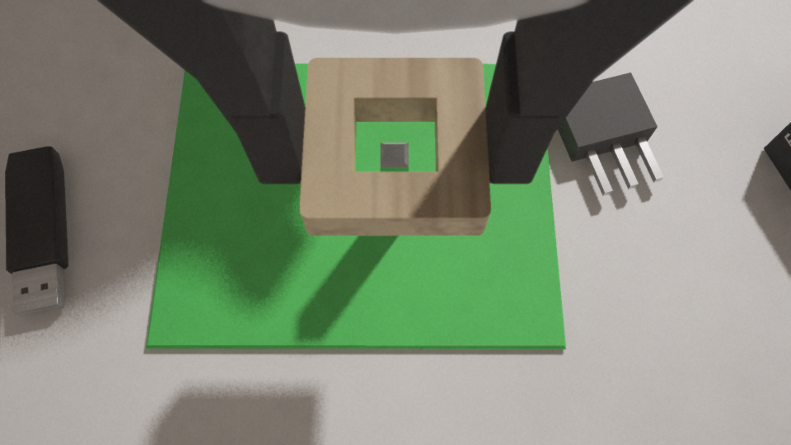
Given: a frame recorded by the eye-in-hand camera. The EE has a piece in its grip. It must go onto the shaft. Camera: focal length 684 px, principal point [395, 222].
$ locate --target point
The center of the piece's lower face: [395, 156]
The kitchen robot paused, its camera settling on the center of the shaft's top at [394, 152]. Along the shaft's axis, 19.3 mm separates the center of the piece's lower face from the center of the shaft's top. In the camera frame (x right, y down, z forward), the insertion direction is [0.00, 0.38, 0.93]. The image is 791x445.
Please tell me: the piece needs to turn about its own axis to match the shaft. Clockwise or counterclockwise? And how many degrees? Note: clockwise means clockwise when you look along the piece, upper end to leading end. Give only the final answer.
0°
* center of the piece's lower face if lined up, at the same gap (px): [394, 110]
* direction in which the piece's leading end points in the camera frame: [0.00, 0.38, 0.92]
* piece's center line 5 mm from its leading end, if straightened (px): [395, 144]

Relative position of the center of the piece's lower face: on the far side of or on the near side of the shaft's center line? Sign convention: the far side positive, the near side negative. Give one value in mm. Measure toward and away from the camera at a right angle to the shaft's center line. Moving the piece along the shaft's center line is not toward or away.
-11.1

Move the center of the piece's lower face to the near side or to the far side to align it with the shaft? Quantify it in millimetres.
far side, 11.1 mm
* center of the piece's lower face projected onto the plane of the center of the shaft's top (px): [395, 195]

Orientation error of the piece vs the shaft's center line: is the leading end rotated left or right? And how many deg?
0°
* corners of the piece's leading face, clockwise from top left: [313, 83], [477, 83], [485, 236], [305, 236]
